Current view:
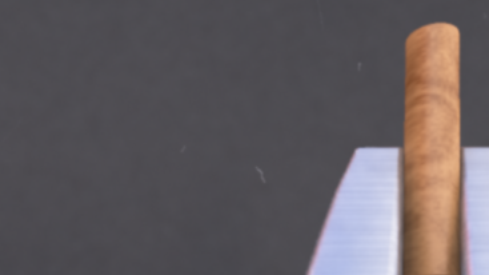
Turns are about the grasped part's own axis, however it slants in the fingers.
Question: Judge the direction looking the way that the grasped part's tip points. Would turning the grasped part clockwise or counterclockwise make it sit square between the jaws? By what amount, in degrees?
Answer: Counterclockwise, 25 degrees

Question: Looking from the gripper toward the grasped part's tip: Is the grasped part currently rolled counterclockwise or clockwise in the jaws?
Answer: Clockwise

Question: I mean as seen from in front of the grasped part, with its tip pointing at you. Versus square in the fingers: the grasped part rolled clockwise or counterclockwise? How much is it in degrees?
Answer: Counterclockwise, 25 degrees

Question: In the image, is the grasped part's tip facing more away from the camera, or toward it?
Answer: Away
